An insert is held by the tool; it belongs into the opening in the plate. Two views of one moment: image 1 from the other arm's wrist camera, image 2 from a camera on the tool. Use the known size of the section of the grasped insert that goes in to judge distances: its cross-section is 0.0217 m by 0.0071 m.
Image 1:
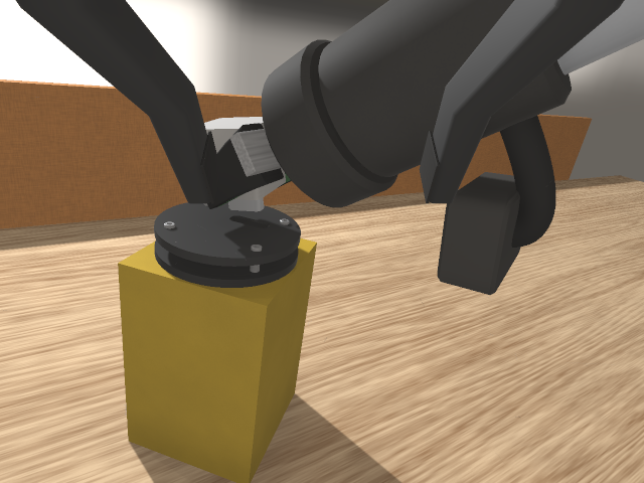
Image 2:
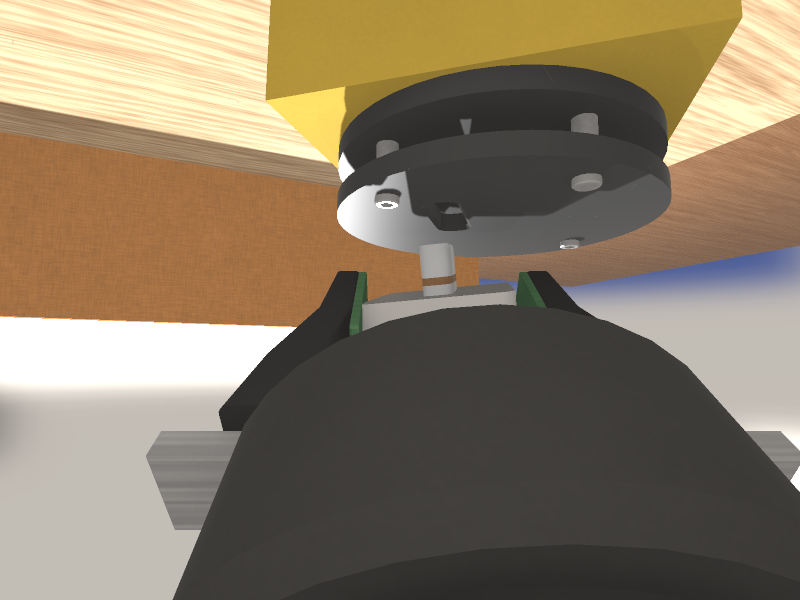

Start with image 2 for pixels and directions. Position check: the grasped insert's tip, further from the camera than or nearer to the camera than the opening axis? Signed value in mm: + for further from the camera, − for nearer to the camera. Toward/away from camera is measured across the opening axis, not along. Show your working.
Image 2: leading end at [437, 245], opening at [448, 218]
Image 1: leading end at [246, 208], opening at [249, 221]
Let g be the gap along the axis, d the offset away from image 2's camera, and s the offset to the right in image 2
s ≈ -2.9 mm
In image 2 it looks 7.0 mm out along the axis: 0.95 g + 0.3 d = 7.0
In image 1 it looks -2.2 mm across the axis (right is positive): -0.82 d - 0.57 s = -2.2
Solving: g = 5.9 mm, d = 4.7 mm
Answer: 4.7
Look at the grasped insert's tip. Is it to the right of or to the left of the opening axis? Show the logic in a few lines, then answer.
Leading end at [437, 245], opening at [448, 218]
Gap along the axis ≈ 5.9 mm
Pushed straight in, it lands at [437, 223]
Its miss has a component of 11.1 px to the left
Scale that way ≈ 3.89 px/mm
Offset = 11.1 / 3.89 = 2.9 mm
Answer: Left
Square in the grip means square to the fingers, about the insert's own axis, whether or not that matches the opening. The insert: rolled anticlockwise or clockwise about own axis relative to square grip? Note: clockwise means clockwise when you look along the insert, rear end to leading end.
Anticlockwise
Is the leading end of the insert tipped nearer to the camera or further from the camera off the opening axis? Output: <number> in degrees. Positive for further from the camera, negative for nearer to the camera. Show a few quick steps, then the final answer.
If it were straight, the insert would be seen about 76° from end-on
It's seen about 87° from end-on
Its rear end leans 87 - 76 = 11° further from the camera, so its leading end points nearer to the camera
Answer: -11
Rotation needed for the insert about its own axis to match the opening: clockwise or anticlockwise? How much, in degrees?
Anticlockwise, 5°
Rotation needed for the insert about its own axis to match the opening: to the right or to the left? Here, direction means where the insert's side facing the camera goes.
Left
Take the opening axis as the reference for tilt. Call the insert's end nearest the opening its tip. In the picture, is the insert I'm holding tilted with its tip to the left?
Yes
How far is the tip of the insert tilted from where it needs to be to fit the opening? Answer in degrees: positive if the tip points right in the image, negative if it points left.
-6°
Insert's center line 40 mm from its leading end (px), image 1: [235, 140]
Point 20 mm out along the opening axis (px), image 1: [252, 189]
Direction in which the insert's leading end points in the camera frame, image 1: [0.09, 0.91, 0.40]
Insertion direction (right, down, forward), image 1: [-0.14, 0.90, 0.41]
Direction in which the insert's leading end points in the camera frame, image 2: [-0.10, -0.99, -0.07]
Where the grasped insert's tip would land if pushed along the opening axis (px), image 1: [246, 218]
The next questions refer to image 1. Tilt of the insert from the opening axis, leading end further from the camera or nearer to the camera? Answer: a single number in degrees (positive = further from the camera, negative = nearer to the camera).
-2
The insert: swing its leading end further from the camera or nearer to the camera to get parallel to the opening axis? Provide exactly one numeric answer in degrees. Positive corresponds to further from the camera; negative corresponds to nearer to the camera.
2
